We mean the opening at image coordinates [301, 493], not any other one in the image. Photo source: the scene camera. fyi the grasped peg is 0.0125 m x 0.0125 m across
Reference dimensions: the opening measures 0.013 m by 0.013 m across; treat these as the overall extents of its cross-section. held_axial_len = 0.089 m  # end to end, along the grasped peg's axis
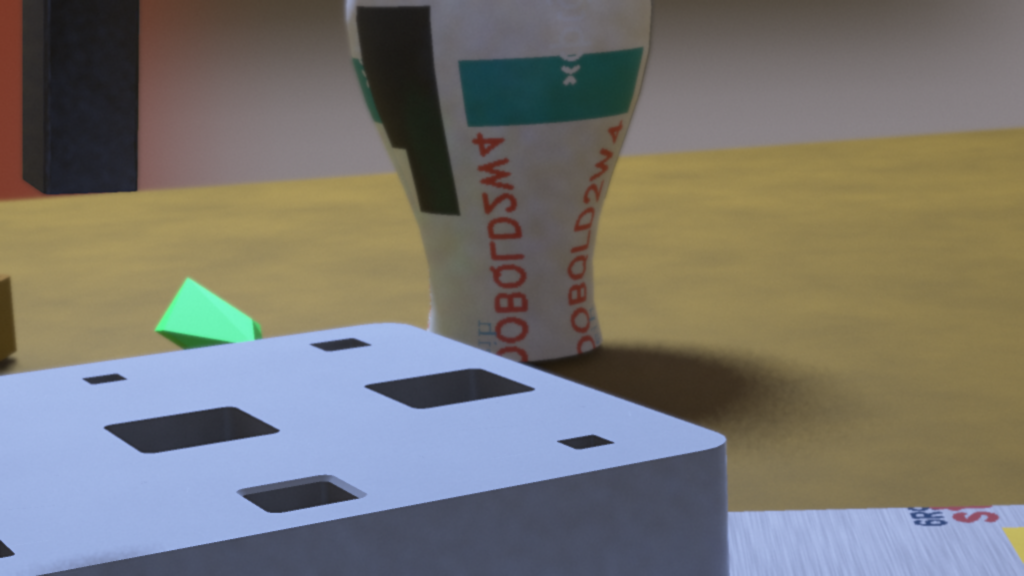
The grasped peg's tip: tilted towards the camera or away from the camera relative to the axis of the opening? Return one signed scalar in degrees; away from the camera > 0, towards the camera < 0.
+3

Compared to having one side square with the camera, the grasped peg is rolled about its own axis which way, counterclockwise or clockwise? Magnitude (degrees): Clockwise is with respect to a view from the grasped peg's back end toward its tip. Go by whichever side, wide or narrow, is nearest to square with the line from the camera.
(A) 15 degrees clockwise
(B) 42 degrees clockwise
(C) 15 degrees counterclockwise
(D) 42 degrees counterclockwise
C

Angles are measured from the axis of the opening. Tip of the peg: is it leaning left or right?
Left.

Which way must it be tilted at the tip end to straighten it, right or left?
right
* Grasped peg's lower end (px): (79, 185)
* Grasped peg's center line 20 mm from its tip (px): (80, 33)
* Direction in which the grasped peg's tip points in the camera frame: [-0.05, 0.97, 0.22]
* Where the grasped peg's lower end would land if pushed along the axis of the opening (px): (105, 501)
